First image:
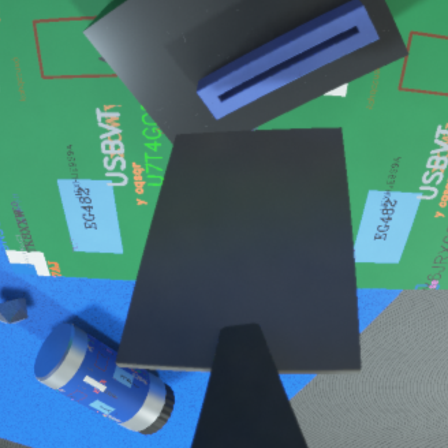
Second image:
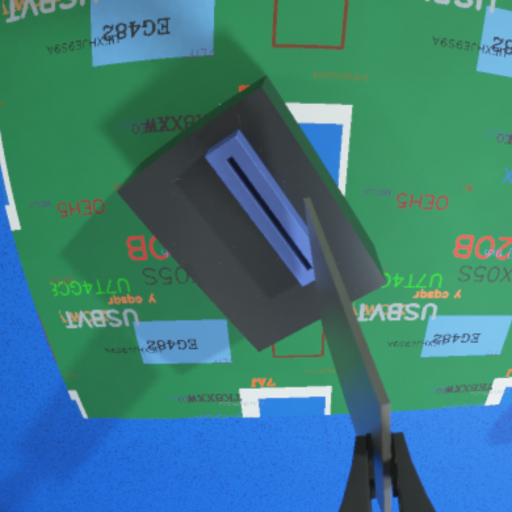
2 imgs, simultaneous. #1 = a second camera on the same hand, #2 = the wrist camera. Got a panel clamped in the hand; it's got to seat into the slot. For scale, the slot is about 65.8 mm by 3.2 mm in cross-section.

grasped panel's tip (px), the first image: [257, 132]
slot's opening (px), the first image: [286, 64]
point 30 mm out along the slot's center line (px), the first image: [292, 95]
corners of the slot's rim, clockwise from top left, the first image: [217, 96], [356, 25], [359, 32], [221, 102]
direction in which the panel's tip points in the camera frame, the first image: [0.10, -0.75, 0.65]
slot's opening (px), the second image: [271, 217]
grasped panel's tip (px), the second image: [316, 267]
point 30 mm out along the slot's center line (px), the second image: [269, 248]
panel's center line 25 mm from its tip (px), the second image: [328, 304]
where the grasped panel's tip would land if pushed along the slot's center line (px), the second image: [312, 239]
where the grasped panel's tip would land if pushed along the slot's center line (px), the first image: [256, 102]

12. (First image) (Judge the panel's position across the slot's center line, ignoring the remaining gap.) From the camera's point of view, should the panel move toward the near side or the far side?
Toward the near side.

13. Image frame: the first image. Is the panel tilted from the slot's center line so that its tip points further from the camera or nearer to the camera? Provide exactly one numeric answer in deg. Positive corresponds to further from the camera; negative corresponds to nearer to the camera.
-7

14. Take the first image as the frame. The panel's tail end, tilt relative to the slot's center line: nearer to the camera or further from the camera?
further

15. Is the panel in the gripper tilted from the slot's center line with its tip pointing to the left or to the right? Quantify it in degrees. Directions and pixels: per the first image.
5° right

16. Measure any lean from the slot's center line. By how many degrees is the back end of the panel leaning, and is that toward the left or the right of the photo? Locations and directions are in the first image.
5°, toward the left.

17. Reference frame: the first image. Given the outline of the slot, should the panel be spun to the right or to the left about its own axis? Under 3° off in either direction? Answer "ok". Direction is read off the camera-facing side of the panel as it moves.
left

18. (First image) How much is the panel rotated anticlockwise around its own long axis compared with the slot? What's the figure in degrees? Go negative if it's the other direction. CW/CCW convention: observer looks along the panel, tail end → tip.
-24
